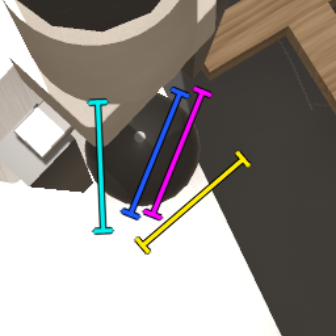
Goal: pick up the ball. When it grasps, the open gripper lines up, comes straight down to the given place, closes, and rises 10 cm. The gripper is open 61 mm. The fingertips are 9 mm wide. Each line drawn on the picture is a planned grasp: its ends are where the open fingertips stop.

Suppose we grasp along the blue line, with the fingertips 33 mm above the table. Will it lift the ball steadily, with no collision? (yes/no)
yes
